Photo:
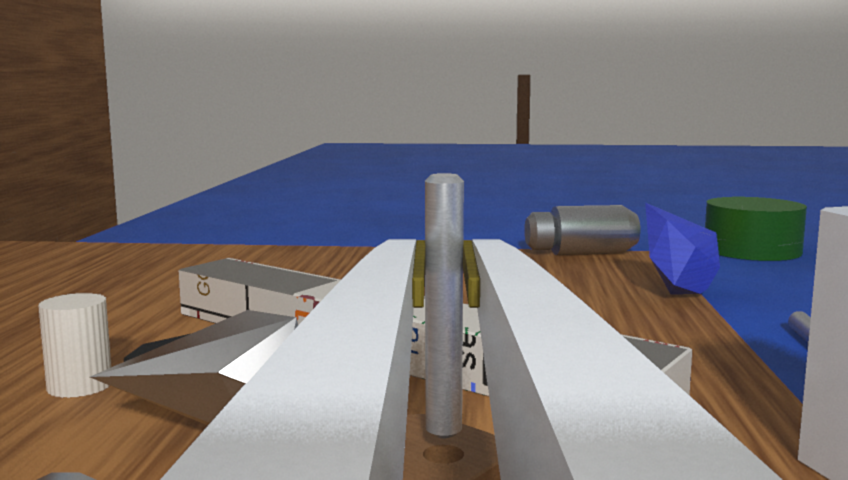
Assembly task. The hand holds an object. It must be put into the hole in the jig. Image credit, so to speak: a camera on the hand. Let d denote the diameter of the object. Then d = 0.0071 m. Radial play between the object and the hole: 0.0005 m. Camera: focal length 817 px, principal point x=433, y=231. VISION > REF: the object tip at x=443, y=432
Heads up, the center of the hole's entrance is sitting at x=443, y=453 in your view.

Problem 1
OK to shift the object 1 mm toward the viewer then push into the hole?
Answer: Yes. It's already straight, so go ahead.
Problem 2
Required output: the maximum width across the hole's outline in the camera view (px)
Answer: 41 px
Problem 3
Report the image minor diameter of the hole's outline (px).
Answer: 19 px
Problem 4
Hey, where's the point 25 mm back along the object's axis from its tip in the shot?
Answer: x=444, y=308
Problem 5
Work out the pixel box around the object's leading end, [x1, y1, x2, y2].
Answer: [431, 427, 456, 438]
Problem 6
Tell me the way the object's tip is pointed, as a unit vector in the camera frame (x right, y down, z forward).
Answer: [0.00, 0.98, 0.19]
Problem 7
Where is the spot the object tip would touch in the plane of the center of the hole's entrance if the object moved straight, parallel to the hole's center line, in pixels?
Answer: x=443, y=452
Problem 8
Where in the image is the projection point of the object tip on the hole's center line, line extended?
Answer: x=443, y=434
